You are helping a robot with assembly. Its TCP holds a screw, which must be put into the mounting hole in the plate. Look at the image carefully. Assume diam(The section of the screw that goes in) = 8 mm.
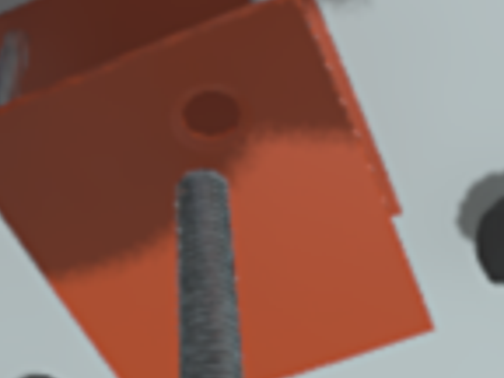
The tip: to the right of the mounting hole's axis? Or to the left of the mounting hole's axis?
Left
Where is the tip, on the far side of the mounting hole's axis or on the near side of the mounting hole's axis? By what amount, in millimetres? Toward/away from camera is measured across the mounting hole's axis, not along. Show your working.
Tip at [202, 189], mounting hole at [211, 119]
Gap along the axis ≈ 6.3 mm
Pushed straight in, it lands at [201, 164]
Its miss has a component of 44.1 px to the far side
Scale that way ≈ 5.46 px/mm
Offset = 44.1 / 5.46 = 8.1 mm
So: Far side, 8.1 mm
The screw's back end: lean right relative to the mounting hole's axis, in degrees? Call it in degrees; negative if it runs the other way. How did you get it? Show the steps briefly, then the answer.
Tip at [202, 189]
30 mm back along its center line: [209, 335]
If it were straight, that would be at [209, 335]
The difference has a component of 0.0 px right
At about 8.0 px/mm, that's 0.0 / 8.0 = 0.0 mm
Its back end leans asin(0.0 / 30) = 0° that way
So: 0
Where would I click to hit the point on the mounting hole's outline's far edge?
[213, 143]
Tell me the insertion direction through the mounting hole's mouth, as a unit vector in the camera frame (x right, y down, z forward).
[0.00, -0.58, 0.81]
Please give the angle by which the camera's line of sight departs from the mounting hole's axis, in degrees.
34°
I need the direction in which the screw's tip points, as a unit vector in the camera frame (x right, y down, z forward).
[0.00, -0.58, 0.81]
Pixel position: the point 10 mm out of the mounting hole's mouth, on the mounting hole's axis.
[214, 159]
